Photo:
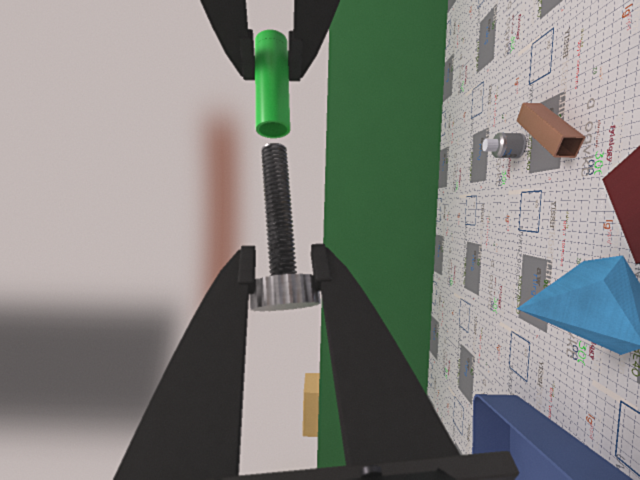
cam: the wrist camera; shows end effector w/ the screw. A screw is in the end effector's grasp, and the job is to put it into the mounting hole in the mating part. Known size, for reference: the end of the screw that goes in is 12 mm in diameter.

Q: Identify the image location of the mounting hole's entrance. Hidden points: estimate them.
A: (273, 129)
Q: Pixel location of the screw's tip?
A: (273, 148)
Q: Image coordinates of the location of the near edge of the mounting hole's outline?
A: (273, 122)
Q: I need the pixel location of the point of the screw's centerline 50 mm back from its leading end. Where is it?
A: (281, 254)
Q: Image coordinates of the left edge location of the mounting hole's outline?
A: (258, 129)
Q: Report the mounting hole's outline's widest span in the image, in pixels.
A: 28 px
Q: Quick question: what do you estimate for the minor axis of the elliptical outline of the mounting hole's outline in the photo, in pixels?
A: 15 px
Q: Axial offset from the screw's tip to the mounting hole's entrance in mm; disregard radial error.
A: 11 mm
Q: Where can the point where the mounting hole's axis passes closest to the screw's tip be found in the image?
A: (273, 150)
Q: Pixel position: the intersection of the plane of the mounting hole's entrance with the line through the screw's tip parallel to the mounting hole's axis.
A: (273, 127)
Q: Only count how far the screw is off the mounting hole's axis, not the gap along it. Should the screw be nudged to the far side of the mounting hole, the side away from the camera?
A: Yes
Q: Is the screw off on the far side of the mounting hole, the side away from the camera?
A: No
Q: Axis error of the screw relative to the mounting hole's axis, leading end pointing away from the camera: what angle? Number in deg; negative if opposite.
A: 1.3
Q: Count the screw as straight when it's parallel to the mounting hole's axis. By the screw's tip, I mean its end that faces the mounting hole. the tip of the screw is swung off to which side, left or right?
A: left
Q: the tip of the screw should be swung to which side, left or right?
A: right
